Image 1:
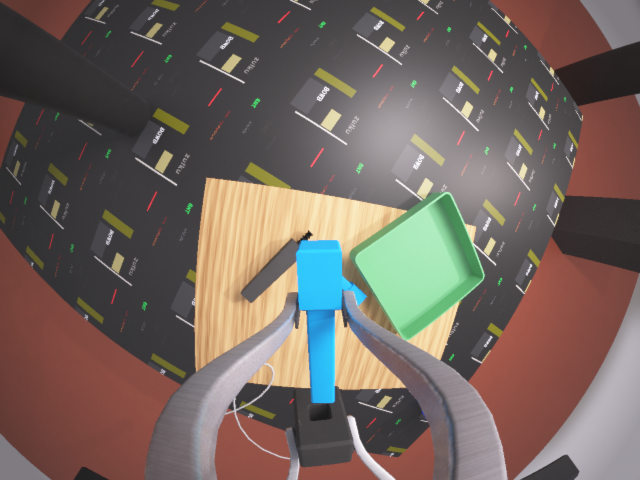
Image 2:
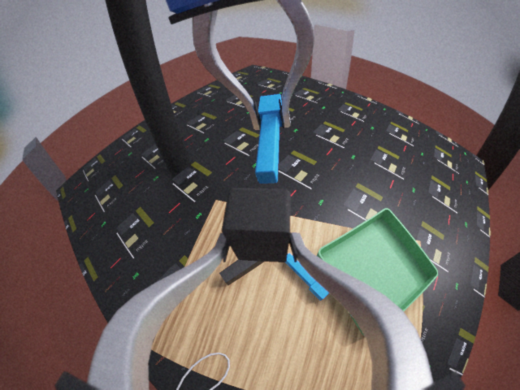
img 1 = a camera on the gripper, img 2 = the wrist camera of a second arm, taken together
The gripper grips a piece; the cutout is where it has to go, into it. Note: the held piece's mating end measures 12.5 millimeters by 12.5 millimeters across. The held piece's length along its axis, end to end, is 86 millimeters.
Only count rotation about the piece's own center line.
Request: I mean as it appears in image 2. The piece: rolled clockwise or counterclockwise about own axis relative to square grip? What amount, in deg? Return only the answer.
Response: Counterclockwise, 1°

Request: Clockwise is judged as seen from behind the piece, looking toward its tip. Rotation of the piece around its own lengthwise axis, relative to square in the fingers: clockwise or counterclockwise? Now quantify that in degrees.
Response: Clockwise, 1°

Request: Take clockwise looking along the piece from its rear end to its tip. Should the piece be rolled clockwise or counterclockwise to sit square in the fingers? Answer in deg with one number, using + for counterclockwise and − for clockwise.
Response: 1

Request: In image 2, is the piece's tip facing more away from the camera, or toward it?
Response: Toward
